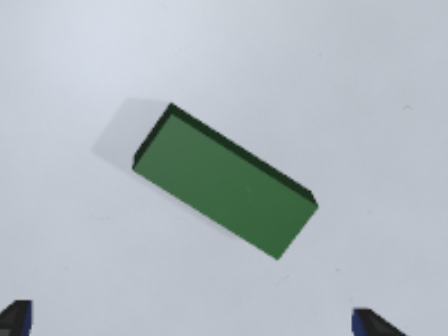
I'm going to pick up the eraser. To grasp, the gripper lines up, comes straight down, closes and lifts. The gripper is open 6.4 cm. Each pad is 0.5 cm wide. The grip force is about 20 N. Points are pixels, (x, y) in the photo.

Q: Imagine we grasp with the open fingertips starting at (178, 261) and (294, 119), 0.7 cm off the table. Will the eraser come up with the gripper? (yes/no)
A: yes
